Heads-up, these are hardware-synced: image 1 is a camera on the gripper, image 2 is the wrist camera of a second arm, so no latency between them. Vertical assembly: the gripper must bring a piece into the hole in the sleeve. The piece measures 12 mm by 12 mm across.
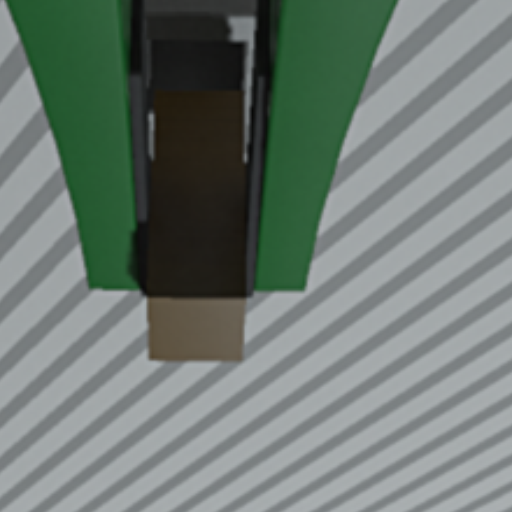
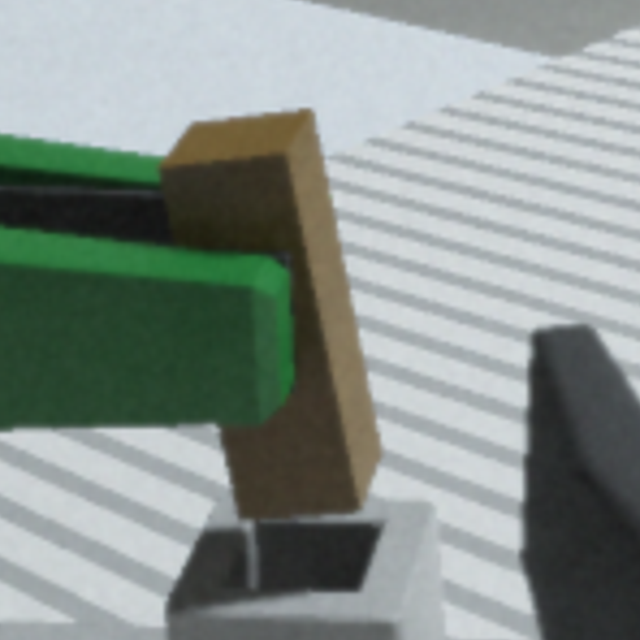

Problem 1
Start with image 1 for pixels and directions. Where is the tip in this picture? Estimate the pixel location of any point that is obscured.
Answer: (199, 125)
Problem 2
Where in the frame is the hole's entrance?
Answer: (195, 78)
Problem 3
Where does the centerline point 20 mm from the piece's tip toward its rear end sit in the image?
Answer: (197, 234)
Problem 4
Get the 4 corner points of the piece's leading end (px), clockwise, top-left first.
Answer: (154, 90), (245, 90), (241, 158), (155, 158)
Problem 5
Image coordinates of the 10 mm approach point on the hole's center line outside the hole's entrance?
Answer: (194, 135)
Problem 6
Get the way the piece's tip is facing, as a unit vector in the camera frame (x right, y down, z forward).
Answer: [0.02, -0.86, 0.51]
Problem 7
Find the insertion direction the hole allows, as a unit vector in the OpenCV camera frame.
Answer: [0.02, -0.91, 0.42]
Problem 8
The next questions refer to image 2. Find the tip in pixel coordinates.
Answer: (312, 486)
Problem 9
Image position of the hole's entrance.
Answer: (303, 552)
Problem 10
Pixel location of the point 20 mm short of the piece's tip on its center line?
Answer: (271, 298)
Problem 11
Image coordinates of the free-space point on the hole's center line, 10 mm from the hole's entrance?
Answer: (294, 461)
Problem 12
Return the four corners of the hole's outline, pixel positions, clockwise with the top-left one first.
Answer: (253, 517), (382, 520), (357, 590), (221, 585)
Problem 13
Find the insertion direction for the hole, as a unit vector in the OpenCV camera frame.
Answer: [0.10, 0.92, 0.37]
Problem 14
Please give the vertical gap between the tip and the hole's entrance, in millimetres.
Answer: 7 mm
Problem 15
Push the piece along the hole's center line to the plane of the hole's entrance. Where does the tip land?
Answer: (318, 550)
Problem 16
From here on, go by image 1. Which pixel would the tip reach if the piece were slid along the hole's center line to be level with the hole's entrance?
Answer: (199, 85)
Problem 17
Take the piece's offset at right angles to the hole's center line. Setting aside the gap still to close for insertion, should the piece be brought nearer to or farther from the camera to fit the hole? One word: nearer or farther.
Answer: nearer
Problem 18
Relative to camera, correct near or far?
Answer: Near
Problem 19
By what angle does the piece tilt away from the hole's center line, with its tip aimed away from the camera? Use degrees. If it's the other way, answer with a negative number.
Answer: +6
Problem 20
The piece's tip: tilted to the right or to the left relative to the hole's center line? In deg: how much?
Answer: 0 degrees
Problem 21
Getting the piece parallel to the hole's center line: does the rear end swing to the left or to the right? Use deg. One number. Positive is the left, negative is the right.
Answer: 0
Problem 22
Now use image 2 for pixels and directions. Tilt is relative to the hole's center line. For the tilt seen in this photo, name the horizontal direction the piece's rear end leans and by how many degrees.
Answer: Left, 6°
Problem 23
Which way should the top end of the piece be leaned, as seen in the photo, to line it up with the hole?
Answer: Right
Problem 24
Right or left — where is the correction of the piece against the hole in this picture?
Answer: Left
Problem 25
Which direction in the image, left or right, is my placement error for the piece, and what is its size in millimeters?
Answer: Right, 1 mm
